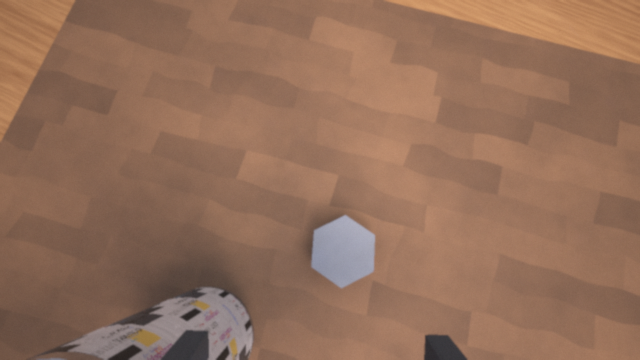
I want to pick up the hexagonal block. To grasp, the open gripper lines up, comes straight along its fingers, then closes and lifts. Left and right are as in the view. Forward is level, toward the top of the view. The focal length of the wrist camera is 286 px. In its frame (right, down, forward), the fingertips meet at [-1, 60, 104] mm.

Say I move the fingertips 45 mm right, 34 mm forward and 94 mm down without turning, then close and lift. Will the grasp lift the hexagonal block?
No

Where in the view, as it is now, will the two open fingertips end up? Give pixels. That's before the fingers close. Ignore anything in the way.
[326, 241] and [436, 243]

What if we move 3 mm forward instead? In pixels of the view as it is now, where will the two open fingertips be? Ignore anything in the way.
[209, 335] and [423, 339]

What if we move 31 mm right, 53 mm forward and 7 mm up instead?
[295, 196] and [503, 200]

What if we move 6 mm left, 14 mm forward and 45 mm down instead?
[232, 282] and [380, 285]
